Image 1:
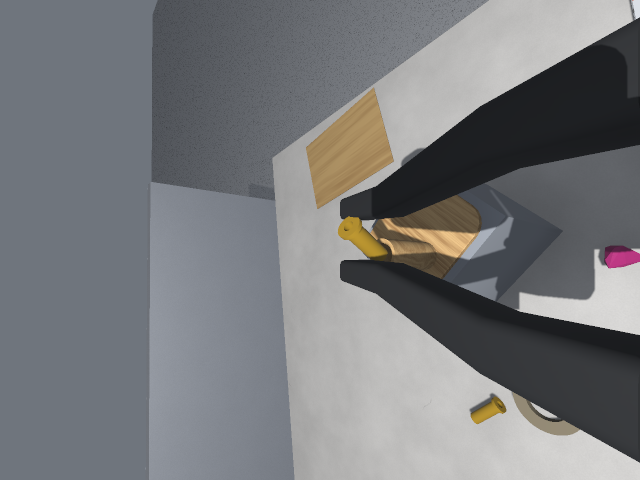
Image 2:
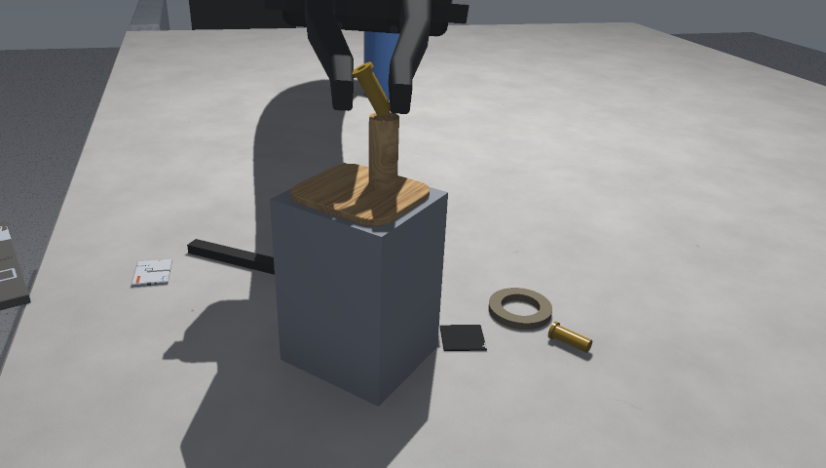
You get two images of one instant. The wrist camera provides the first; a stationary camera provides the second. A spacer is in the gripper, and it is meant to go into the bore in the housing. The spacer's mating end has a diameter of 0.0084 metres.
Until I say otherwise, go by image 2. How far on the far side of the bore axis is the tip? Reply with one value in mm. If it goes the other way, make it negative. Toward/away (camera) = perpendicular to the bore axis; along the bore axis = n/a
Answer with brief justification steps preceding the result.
Image 2: tip at [384, 111], bore at [384, 116]
Image 1: tip at [379, 255], bore at [381, 254]
Let g be the gap along the axis, d the offset away from image 2's camera, and s the offset to the right in image 2
s ≈ 0.3 mm
In image 2 it looks 2.2 mm out along the axis: 0.95 g + 0.31 d = 2.2
In image 1 it looks 0.9 mm out along the axis: 0.62 g - 0.78 d + 0.06 s = 0.9
Solving: g = 2.1 mm, d = 0.6 mm
Final answer: 0.6

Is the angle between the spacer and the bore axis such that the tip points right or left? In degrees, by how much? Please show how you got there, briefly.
Tip at [384, 111]
20 mm back along its center line: [365, 76]
If it were straight, that would be at [385, 71]
The difference has a component of 19.9 px left
At about 2.07 px/mm, that's 19.9 / 2.07 = 9.6 mm
Its tail end leans asin(9.6 / 20) = 29° that way, so its tip points right
Final answer: 29° right
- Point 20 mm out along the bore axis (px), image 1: [352, 253]
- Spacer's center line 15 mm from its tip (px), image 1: [361, 238]
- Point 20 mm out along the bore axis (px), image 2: [384, 76]
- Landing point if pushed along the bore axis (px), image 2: [384, 116]
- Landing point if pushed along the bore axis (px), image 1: [382, 255]
